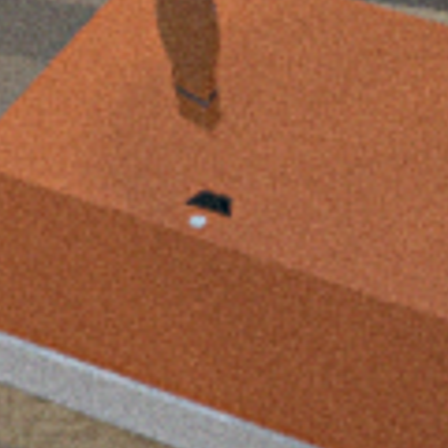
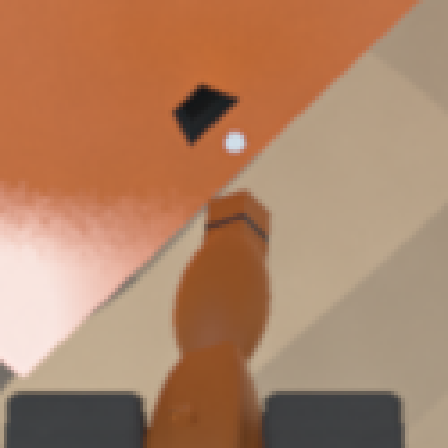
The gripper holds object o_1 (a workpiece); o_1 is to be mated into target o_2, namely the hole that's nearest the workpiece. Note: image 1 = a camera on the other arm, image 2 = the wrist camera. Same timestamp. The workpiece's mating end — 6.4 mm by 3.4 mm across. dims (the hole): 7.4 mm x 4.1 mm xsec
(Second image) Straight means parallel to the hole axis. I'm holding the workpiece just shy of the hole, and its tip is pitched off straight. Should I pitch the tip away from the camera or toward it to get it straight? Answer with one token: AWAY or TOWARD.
AWAY
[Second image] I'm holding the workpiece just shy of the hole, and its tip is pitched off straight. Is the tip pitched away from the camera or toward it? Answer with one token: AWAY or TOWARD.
TOWARD
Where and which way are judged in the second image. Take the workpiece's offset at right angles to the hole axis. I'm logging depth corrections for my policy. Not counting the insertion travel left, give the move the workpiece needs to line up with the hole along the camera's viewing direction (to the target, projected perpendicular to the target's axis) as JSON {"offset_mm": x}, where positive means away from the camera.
{"offset_mm": -3.0}
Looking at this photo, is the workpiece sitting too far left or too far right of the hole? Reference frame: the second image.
It's sitting too far right.
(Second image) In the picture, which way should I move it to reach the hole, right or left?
left
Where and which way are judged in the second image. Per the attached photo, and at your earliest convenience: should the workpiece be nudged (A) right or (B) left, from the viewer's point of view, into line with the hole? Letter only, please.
B
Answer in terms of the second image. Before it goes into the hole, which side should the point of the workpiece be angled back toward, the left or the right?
It should be angled back toward the left.
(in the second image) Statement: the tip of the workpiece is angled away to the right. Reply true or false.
true
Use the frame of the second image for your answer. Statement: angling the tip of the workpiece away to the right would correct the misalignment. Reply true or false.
false
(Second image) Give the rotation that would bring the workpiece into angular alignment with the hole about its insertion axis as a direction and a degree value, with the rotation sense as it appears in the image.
anticlockwise 24 deg
